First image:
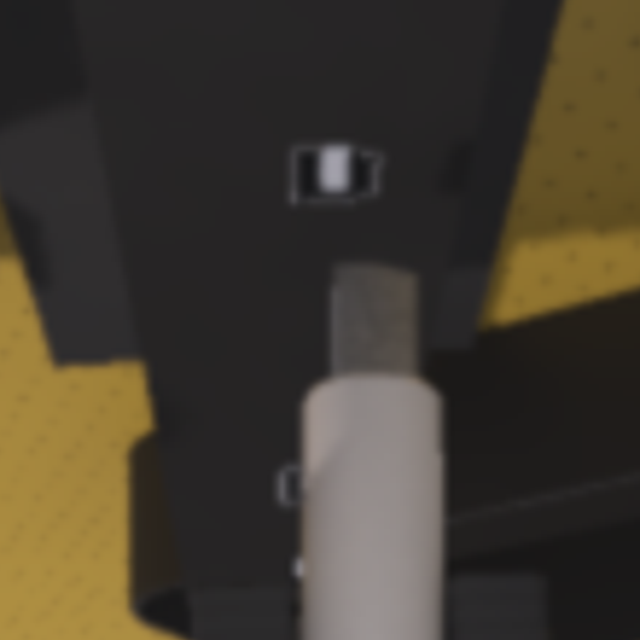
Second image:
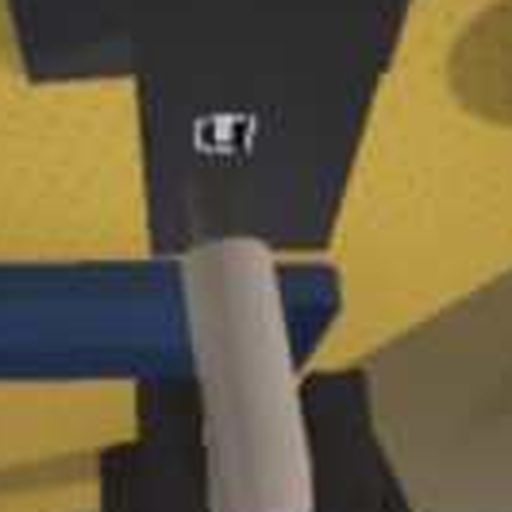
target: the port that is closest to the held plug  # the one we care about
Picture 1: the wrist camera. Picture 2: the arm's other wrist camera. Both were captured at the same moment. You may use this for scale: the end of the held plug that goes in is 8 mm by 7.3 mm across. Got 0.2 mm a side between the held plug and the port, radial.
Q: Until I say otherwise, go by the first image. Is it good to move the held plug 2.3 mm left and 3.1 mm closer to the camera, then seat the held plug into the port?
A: Not yet. Swing the held plug's rear end 5 deg right, pivoting on its tip. Then make that move, and push it straight in.
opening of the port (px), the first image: (335, 175)
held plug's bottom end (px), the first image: (372, 285)
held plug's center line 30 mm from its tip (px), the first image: (371, 593)
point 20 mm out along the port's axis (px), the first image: (353, 355)
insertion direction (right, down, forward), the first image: [-0.04, -0.96, 0.29]
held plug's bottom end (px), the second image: (211, 185)
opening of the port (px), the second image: (223, 133)
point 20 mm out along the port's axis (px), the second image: (234, 250)
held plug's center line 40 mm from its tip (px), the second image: (258, 457)
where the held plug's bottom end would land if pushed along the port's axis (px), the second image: (206, 123)
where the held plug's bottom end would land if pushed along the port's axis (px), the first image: (362, 191)
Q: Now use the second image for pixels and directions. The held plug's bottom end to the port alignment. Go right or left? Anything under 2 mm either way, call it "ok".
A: right
